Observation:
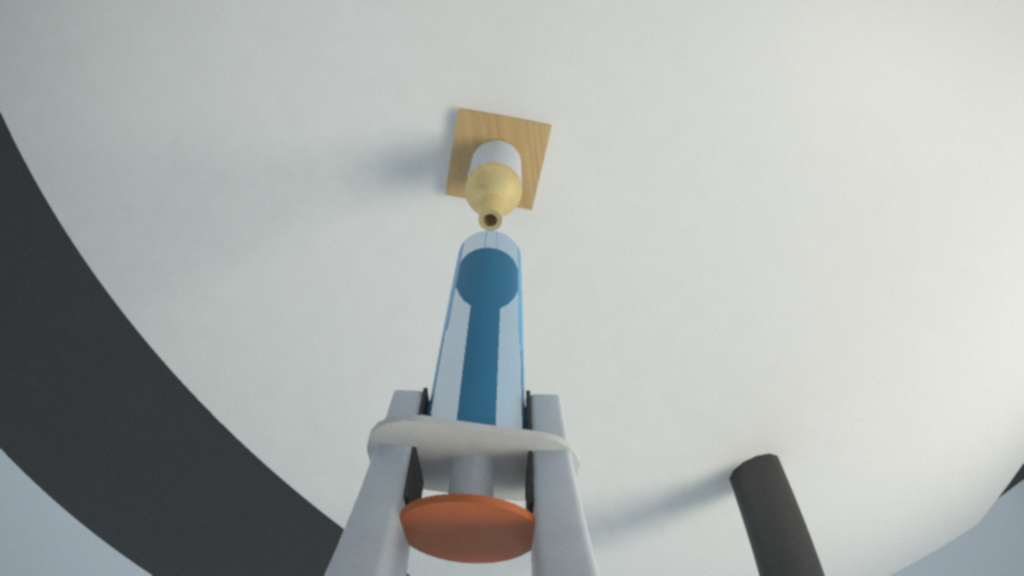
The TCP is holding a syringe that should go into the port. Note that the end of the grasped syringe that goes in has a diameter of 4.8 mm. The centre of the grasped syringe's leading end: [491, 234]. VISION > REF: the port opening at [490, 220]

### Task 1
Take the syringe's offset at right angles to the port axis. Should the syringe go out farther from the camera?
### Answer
No
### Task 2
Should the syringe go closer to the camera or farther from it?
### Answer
Closer
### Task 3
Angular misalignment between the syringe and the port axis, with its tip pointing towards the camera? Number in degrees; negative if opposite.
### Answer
0
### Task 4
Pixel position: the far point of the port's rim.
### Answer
[489, 226]
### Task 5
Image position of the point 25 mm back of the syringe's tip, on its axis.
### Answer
[488, 271]
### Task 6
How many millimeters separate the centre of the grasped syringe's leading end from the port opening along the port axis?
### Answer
9 mm
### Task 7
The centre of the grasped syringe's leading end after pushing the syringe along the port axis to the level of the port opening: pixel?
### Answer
[492, 222]
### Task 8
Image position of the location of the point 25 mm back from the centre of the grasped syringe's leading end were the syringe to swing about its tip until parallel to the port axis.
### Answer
[488, 271]
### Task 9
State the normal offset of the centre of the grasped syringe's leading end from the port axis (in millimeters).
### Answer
1 mm
